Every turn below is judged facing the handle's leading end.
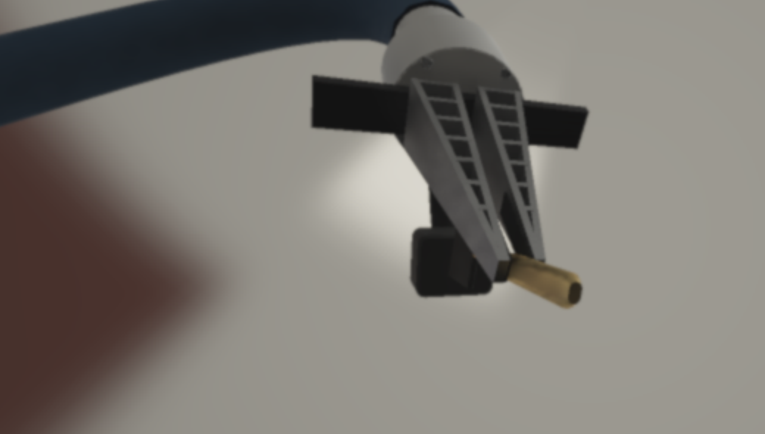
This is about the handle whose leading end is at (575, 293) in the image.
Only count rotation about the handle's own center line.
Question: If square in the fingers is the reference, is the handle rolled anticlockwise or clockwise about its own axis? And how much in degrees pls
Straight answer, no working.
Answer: 8 deg clockwise
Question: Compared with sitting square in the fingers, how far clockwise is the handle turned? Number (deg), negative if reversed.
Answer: 8
